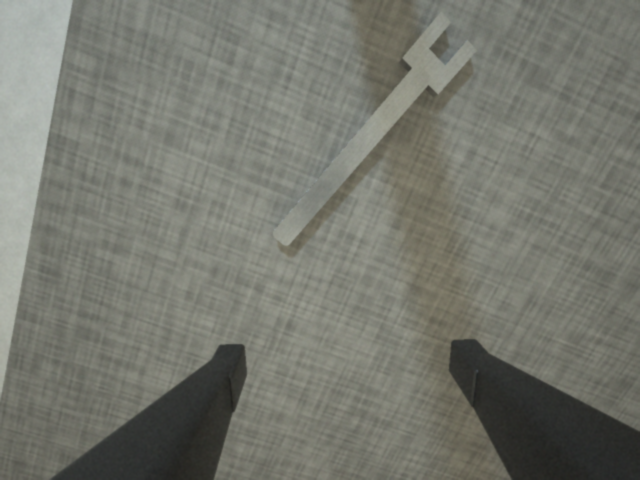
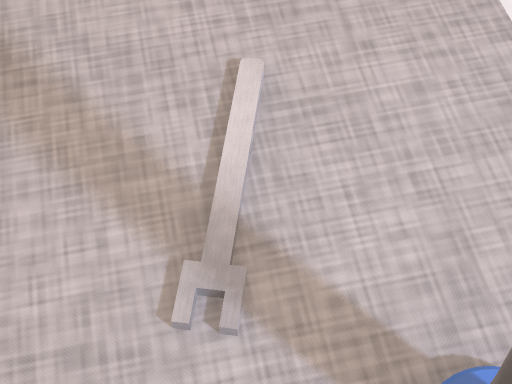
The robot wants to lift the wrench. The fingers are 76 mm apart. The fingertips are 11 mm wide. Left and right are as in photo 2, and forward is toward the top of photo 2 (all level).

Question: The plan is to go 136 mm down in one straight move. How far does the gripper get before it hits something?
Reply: All the way
